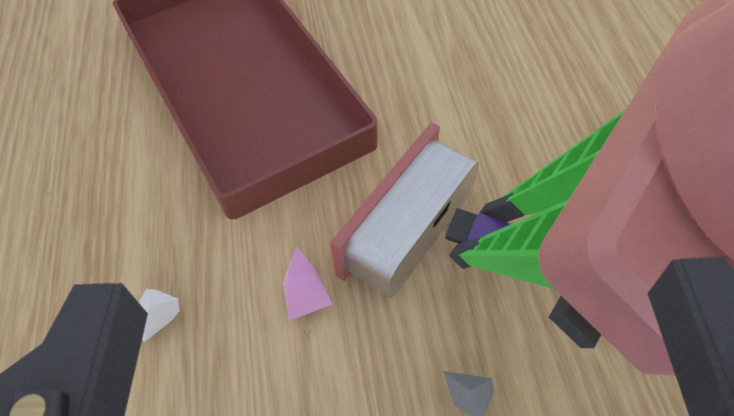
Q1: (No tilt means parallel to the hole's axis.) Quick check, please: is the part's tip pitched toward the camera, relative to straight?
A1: Yes
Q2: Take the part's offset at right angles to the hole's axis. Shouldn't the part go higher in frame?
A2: Yes
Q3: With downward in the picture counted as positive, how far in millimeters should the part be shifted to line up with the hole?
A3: -1.6 mm
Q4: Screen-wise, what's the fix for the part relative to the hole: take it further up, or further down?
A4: Take it further up on the screen.
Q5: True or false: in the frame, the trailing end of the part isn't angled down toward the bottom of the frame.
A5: True
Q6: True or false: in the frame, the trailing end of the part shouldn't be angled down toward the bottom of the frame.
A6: False
